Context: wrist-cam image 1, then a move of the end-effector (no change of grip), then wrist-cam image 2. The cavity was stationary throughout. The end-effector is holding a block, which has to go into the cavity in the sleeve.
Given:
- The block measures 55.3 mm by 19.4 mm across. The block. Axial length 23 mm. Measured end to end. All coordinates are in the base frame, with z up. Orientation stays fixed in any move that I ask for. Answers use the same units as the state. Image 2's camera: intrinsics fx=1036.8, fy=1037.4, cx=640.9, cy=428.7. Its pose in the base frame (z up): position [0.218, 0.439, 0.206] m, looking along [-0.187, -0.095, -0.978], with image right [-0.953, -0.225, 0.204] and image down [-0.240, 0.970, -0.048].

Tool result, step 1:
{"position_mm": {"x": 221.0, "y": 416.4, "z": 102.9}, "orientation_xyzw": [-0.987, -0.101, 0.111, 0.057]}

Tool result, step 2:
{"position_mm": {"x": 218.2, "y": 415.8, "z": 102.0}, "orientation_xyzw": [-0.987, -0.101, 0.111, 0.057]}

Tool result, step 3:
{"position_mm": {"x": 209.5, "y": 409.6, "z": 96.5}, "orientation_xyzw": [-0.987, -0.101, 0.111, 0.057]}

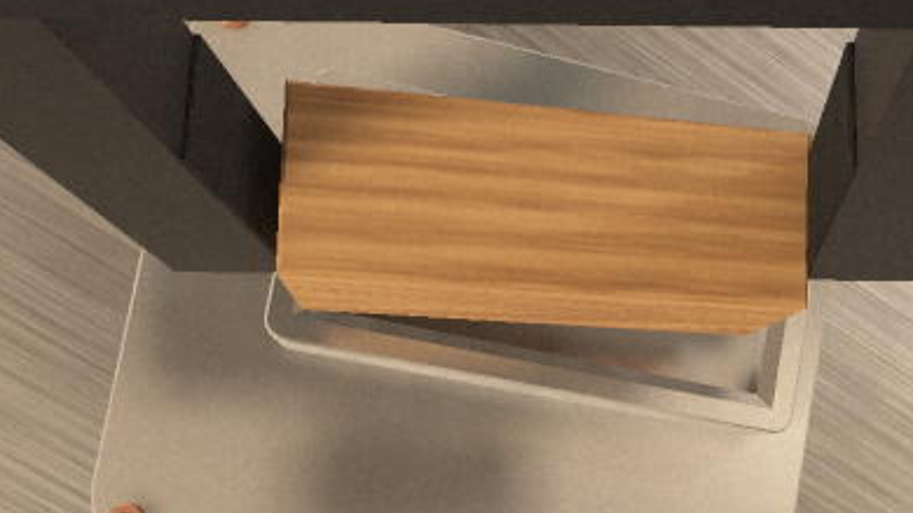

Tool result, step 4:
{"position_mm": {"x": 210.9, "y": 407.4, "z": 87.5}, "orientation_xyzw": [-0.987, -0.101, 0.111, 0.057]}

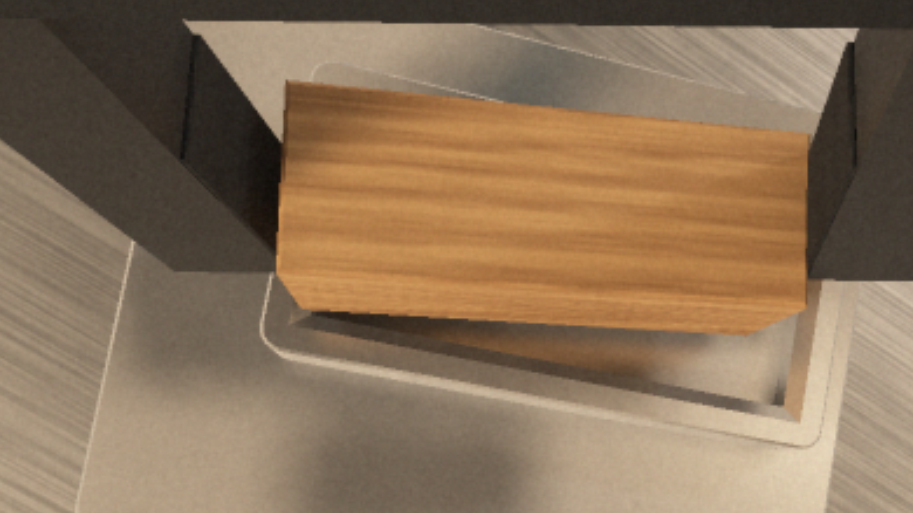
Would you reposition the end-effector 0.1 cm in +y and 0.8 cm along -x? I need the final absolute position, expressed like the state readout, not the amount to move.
{"x": 202.9, "y": 408.4, "z": 87.5}

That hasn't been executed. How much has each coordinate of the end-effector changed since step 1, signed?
{"x": -10.1, "y": -9.0, "z": -15.4}
